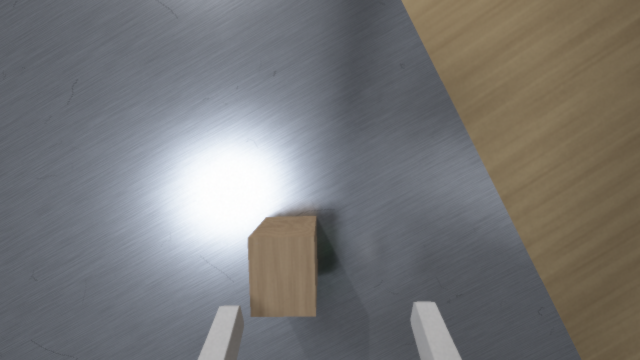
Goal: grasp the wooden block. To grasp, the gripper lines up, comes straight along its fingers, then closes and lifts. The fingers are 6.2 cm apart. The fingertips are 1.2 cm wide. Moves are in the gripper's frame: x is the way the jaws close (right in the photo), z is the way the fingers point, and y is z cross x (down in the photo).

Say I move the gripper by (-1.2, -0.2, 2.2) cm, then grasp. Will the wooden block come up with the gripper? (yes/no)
yes

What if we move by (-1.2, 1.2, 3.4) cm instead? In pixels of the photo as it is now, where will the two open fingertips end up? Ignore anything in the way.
(235, 268) and (364, 265)

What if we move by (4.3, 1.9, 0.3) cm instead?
(356, 334) and (510, 331)

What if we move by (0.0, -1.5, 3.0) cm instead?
(251, 229) and (398, 226)

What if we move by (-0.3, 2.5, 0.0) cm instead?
(244, 354) and (396, 351)

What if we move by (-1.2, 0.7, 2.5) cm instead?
(228, 275) and (367, 272)

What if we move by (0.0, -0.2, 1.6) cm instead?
(250, 277) and (402, 273)

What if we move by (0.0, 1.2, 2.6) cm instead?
(258, 280) and (393, 277)
